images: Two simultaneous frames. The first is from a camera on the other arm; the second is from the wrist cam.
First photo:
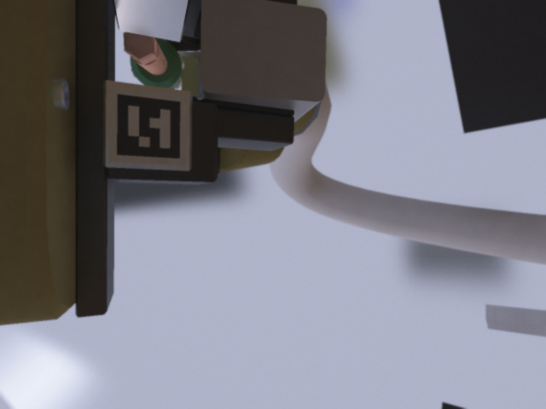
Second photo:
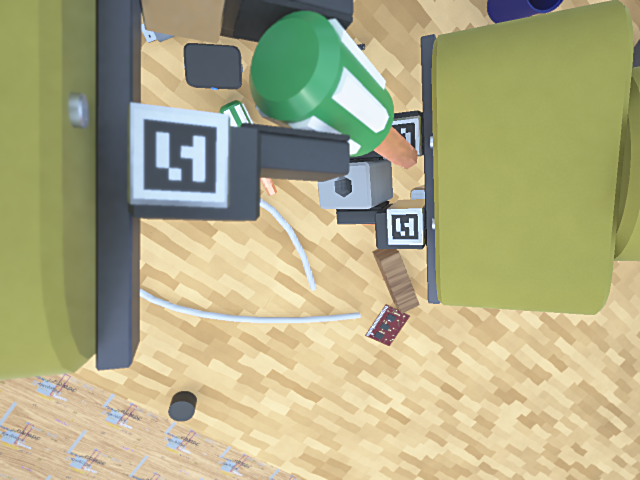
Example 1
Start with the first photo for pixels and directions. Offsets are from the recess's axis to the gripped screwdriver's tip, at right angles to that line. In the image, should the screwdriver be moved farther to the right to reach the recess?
Yes
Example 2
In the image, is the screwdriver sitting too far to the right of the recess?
No
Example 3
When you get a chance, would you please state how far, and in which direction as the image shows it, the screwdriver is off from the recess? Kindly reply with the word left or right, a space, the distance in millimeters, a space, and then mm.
left 31.1 mm
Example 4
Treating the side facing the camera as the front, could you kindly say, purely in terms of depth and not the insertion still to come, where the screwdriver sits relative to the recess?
Behind it
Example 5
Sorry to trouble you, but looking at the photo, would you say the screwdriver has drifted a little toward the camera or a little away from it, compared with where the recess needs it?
away
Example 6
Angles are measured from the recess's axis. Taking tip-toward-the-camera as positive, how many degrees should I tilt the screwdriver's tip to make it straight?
-16 degrees
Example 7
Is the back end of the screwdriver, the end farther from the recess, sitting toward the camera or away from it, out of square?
Away from it
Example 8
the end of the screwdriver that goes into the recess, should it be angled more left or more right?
left
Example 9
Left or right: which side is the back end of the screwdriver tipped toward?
Left
